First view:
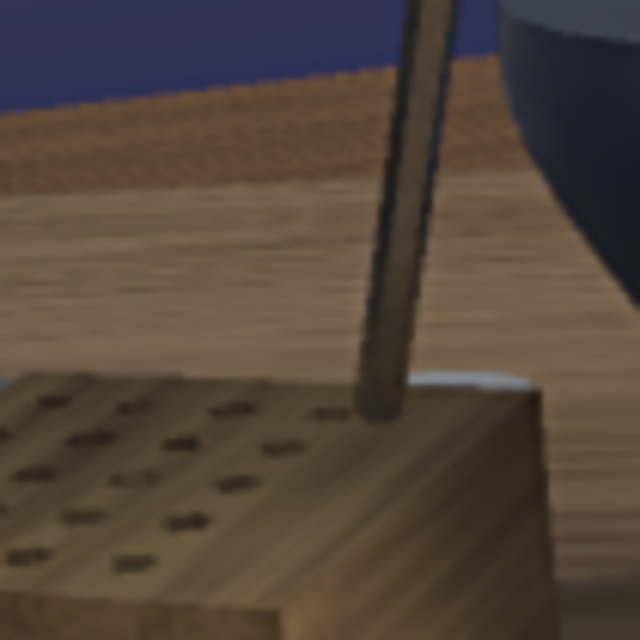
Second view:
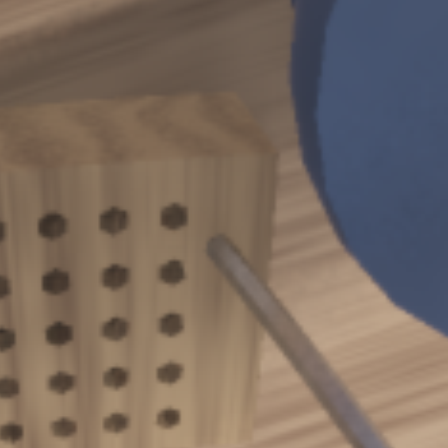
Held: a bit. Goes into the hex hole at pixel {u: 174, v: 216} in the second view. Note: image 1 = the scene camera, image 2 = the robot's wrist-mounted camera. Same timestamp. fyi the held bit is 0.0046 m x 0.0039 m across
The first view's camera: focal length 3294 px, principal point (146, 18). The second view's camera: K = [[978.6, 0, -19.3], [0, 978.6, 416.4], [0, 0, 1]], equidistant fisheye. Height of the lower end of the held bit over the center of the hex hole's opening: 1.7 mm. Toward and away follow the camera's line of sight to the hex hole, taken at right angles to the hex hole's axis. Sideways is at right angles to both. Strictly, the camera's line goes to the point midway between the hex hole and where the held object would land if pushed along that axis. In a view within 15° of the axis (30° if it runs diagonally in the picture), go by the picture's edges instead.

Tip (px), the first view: (377, 412)
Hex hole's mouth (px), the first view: (330, 413)
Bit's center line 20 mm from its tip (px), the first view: (403, 217)
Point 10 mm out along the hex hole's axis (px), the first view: (320, 307)
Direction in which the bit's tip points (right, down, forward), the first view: [-0.09, 0.90, 0.44]
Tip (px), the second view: (215, 243)
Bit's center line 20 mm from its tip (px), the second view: (280, 325)
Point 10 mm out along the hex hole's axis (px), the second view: (187, 247)
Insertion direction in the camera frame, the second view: [-0.04, -0.64, 0.77]
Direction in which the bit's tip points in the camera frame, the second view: [-0.34, -0.71, 0.62]
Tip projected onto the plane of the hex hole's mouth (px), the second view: (213, 238)
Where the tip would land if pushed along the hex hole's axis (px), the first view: (378, 431)

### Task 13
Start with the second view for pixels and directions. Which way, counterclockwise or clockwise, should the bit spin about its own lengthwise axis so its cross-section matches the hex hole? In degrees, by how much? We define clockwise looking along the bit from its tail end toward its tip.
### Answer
Can't tell exactly from this view: somewhere between 26.0° clockwise and 11.0° counterclockwise. A closer look or another angle would help.

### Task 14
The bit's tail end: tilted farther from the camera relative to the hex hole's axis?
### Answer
Yes

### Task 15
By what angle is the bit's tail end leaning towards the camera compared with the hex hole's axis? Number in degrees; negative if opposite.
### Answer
-16.7

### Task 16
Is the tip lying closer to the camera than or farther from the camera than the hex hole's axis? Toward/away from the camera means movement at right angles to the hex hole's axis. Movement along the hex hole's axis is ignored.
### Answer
Farther

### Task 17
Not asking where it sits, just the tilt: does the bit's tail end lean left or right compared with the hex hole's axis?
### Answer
Right

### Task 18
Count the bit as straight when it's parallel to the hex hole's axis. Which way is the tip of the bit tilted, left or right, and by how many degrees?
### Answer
Left, 11.1 degrees

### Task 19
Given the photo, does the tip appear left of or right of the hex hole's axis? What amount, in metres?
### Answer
0.004 m right

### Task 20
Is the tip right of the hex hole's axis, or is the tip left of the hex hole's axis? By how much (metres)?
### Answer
0.004 m right

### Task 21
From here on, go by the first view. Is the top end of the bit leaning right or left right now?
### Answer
Right

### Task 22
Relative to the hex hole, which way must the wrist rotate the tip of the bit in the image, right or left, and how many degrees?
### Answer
Right, 10.8 degrees

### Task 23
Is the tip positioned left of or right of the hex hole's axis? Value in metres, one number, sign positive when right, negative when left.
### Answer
0.004
